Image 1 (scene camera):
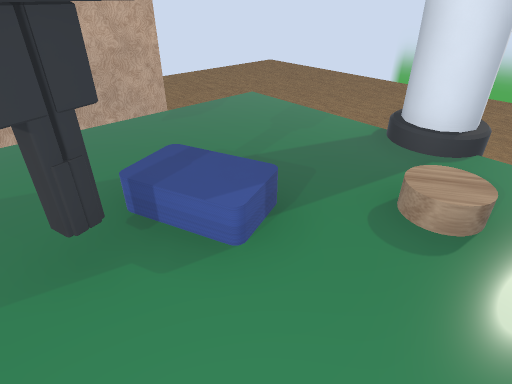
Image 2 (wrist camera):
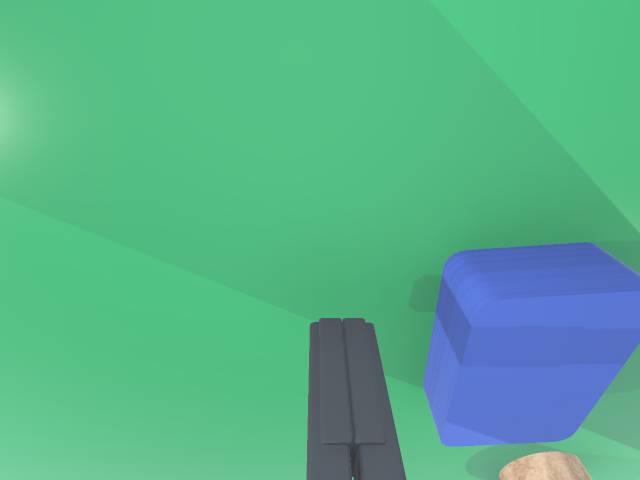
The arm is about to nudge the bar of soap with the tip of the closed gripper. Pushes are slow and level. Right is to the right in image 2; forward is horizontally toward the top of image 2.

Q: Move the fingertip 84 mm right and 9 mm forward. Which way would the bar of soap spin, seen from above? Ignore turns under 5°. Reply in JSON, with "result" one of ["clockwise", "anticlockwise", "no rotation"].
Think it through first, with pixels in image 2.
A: The push goes from [340, 336] to [588, 315].
In image 2, it goes mostly right.
The center of mass is at [513, 355]. Projected to the push's height, it's at [525, 373].
The push's line passes above the center of mass.
Pushing right, above the center of mass, turns it clockwise.
Answer: {"result": "clockwise"}
